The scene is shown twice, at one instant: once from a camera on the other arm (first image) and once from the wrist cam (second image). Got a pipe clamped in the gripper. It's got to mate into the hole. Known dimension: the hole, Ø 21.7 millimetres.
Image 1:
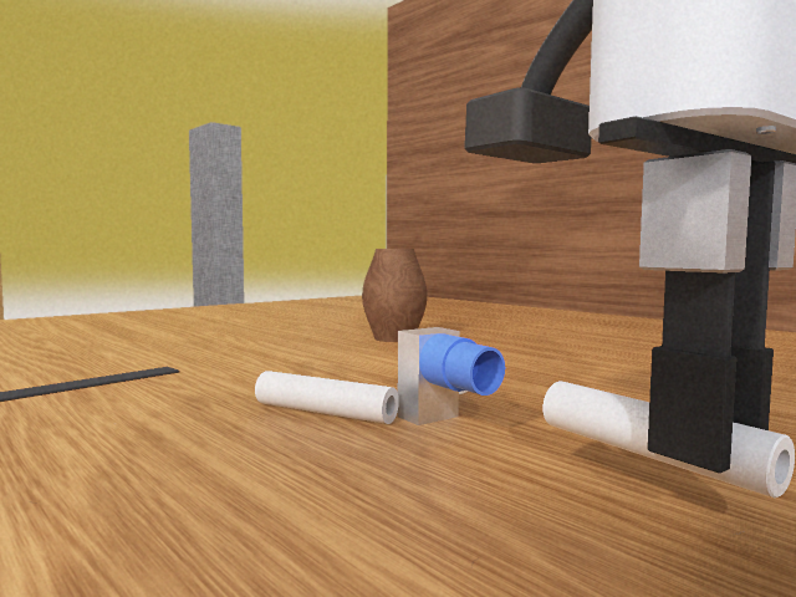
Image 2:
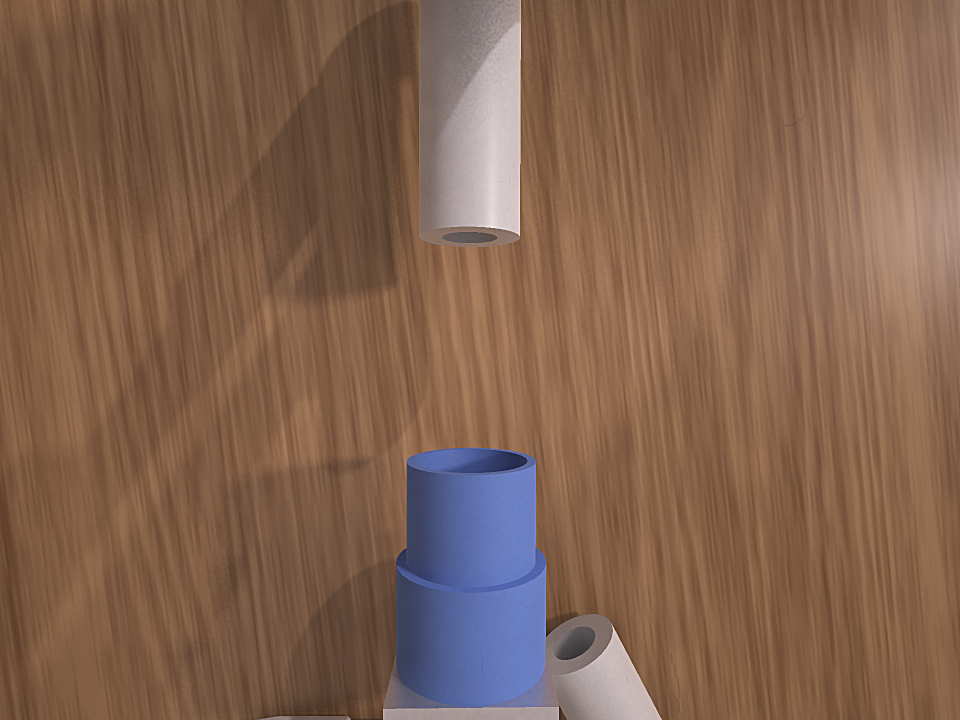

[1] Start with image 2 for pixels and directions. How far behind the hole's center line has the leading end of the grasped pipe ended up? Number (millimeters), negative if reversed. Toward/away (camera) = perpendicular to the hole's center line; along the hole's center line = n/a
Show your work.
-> Image 2: tip at (469, 237), hole at (471, 459)
Image 1: tip at (558, 403), hole at (488, 371)
Let g be the gap along the axis, d the offset away from image 2's camera, and s the offset to the right in image 2
s ≈ -0.5 mm
In image 2 it looks 44.6 mm out along the axis: 0.98 g + 0.21 d = 44.6
In image 1 it looks 6.3 mm across the axis (down is positive): 0.96 d + 0.29 s = 6.3
Solving: g = 44.1 mm, d = 6.7 mm
Answer: 6.7
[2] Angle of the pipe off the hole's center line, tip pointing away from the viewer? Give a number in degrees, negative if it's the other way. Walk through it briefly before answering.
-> If it were straight, the pipe would be seen about 101° from end-on
It's seen about 101° from end-on
Its back end leans 101 - 101 = 0°
Answer: 0
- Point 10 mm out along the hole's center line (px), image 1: (502, 375)
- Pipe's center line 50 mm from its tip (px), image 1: (664, 433)
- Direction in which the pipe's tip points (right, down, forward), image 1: [-0.58, -0.08, 0.81]
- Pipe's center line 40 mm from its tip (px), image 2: (470, 39)
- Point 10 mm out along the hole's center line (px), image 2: (471, 408)
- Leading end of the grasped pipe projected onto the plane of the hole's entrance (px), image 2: (469, 452)
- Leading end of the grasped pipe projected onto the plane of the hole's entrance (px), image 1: (488, 384)
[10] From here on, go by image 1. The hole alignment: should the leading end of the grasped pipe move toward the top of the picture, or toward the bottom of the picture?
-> Up
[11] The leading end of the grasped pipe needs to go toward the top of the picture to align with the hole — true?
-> Yes
